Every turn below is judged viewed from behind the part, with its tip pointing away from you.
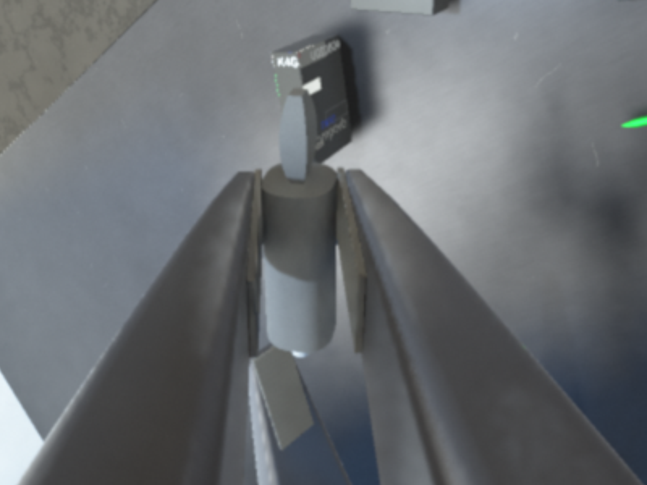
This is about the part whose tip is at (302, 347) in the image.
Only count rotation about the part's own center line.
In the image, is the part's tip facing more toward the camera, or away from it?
away

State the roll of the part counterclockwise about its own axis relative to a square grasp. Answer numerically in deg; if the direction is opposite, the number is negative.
-17
